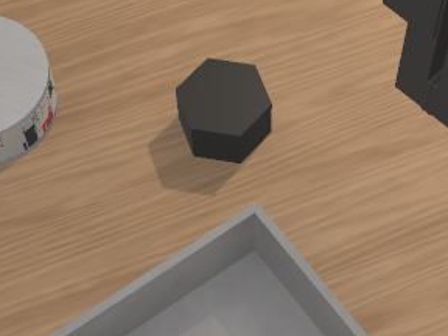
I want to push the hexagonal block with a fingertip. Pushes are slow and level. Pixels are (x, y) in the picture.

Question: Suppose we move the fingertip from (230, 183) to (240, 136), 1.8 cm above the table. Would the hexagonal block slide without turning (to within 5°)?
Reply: No
